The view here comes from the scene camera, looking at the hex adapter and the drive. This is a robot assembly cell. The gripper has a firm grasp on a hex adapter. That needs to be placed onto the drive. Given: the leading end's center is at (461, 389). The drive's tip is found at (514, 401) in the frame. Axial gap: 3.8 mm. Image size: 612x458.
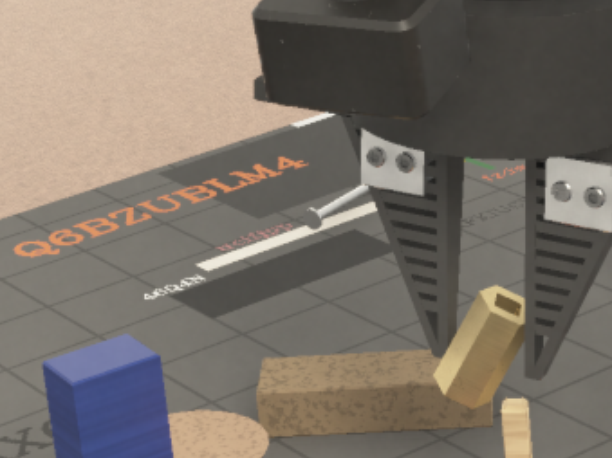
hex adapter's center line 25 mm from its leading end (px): (504, 312)
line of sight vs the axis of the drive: 63°
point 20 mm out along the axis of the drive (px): (508, 328)
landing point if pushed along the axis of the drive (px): (462, 403)
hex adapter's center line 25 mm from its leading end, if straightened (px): (452, 297)

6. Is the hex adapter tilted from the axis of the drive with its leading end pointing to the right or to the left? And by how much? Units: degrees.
left, 29°

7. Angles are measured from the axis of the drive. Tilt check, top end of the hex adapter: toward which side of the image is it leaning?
Right

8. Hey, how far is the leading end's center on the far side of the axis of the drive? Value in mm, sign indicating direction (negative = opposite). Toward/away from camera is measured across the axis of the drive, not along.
+1.2

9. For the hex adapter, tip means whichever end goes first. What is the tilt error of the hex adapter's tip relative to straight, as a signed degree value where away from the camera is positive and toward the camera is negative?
+9°

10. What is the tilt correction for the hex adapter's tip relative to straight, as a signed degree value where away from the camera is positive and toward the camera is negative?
-9°

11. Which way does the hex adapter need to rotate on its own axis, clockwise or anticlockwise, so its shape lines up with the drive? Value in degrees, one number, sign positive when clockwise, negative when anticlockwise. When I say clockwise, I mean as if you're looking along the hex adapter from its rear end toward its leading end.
-1
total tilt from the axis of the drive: 30°
